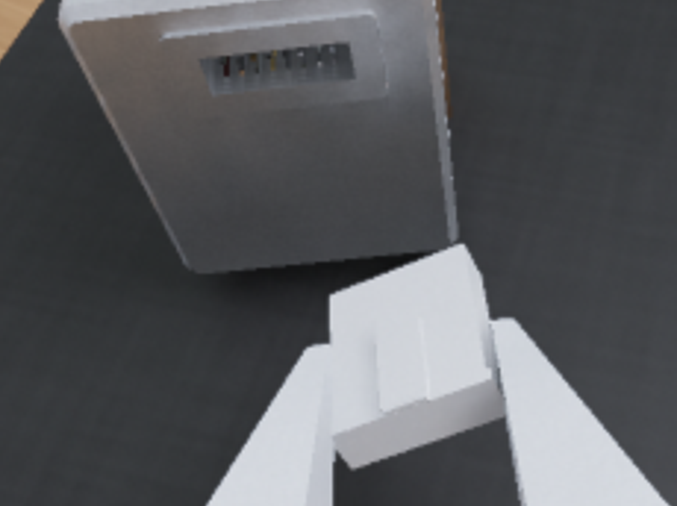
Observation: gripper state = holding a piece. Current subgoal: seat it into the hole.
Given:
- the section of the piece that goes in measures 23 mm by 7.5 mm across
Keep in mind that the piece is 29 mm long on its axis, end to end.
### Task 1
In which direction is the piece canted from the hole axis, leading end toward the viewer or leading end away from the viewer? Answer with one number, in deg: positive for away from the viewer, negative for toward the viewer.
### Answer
15
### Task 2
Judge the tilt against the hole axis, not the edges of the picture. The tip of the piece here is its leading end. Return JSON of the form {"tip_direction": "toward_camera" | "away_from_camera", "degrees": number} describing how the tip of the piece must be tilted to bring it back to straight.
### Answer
{"tip_direction": "toward_camera", "degrees": 15}
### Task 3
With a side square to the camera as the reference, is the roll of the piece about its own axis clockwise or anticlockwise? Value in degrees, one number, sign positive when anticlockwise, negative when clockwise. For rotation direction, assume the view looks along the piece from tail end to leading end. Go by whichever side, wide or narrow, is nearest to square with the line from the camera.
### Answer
20
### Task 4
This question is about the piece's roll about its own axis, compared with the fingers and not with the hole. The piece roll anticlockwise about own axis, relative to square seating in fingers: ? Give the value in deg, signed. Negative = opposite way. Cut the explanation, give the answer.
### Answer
16
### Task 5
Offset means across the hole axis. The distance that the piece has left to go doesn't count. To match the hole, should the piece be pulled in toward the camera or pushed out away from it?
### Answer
Pulled in
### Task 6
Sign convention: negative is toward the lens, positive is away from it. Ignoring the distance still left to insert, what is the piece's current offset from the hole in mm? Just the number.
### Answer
20
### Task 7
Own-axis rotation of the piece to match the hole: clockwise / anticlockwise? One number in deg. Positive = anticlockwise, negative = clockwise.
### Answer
-18
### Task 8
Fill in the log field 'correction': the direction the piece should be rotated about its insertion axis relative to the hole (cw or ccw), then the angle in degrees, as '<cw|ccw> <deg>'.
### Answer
cw 18
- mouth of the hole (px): (278, 69)
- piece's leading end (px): (405, 284)
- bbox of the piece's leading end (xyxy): [329, 242, 480, 324]
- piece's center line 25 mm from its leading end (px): (417, 401)
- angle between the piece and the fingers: 11 deg
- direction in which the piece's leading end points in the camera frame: [-0.07, -0.67, 0.74]
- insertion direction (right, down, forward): [-0.05, -0.84, 0.54]
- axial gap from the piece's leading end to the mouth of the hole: 28 mm
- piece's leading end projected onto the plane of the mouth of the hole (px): (397, 153)
